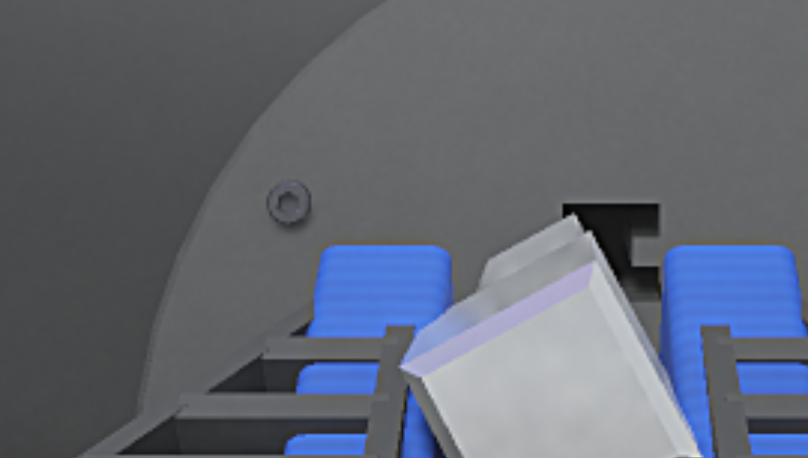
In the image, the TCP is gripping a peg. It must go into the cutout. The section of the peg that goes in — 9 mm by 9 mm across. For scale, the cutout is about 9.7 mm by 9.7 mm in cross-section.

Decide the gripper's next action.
Roll the peg 28° clockwise, as seen from its rear end. Move the peg 6 mm to the right and 1 mm toward the top of the picture. Then guide it straight in.

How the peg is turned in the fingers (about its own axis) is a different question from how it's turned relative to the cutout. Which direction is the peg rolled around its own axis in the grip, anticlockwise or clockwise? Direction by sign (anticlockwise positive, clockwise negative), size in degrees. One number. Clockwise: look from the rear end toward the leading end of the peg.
28
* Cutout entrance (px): (611, 252)
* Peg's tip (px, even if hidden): (554, 279)
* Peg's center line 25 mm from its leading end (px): (553, 321)
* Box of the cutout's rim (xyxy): [562, 203, 660, 301]
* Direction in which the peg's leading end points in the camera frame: [0.00, 0.05, 1.00]

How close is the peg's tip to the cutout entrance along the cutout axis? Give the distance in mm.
Unclear when looking along the axis: probably 3 to 20 mm. A side view would help.
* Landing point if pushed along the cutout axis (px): (554, 262)
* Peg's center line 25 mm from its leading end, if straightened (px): (553, 329)
